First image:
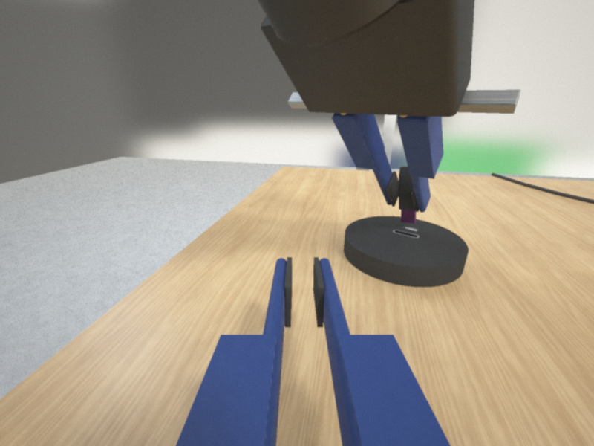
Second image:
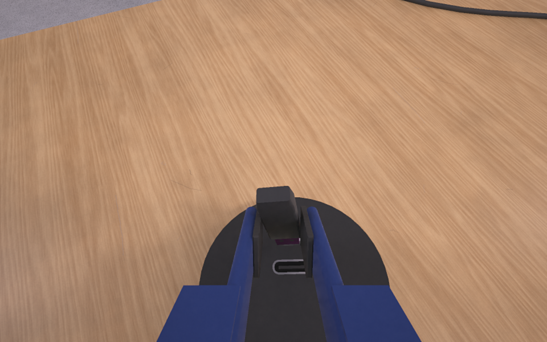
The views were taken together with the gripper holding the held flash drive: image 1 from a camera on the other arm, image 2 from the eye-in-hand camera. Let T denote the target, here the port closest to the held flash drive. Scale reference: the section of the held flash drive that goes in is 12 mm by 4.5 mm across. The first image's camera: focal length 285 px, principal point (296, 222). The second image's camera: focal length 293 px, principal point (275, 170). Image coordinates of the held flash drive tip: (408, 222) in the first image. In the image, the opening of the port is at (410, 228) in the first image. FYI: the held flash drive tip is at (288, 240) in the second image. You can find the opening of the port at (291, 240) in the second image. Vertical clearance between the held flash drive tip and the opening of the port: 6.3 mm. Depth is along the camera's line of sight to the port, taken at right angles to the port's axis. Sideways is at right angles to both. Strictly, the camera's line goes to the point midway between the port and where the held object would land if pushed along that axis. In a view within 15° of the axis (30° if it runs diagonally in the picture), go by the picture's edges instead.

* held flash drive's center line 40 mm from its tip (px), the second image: (276, 205)
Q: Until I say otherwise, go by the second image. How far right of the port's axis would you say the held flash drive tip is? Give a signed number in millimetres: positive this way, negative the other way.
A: -2.1
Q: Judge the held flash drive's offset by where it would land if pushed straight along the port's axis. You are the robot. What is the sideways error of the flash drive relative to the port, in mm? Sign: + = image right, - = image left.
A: -2.1 mm
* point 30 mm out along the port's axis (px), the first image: (416, 196)
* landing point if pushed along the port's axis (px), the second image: (287, 244)
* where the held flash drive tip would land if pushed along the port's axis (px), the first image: (407, 228)
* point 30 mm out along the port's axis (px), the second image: (294, 219)
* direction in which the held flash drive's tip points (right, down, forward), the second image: [0.16, 0.56, 0.81]
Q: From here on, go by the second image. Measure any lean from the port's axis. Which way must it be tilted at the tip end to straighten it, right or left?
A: left
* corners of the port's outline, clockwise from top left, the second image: (280, 236), (303, 235), (303, 245), (280, 245)
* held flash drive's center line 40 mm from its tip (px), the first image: (409, 177)
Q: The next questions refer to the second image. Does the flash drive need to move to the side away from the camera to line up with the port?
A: Yes
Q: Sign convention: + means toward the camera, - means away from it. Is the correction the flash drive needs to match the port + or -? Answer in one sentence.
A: The correction is -.
